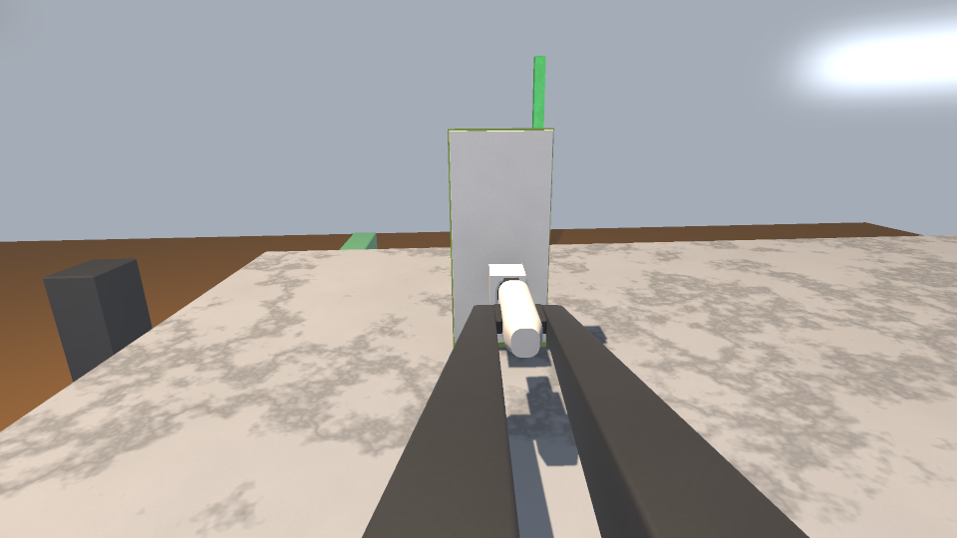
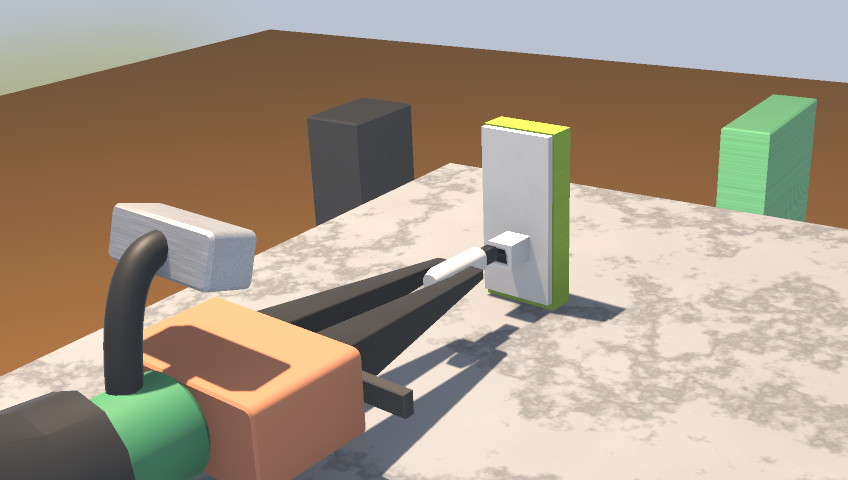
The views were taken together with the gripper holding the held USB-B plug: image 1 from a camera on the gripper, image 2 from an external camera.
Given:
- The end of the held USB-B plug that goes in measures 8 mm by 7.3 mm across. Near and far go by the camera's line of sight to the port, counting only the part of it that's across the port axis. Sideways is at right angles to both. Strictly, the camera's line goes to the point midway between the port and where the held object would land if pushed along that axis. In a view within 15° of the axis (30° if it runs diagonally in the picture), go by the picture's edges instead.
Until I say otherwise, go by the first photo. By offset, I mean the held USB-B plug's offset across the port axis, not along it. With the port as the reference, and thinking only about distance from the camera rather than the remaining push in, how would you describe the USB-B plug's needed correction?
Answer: Further from the camera
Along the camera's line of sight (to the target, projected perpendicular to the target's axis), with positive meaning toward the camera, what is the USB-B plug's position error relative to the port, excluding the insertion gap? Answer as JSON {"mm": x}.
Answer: {"mm": 5.1}
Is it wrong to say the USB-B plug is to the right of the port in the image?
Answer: No
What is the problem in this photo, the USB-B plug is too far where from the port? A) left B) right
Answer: B
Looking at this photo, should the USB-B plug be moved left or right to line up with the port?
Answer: It should be moved left.
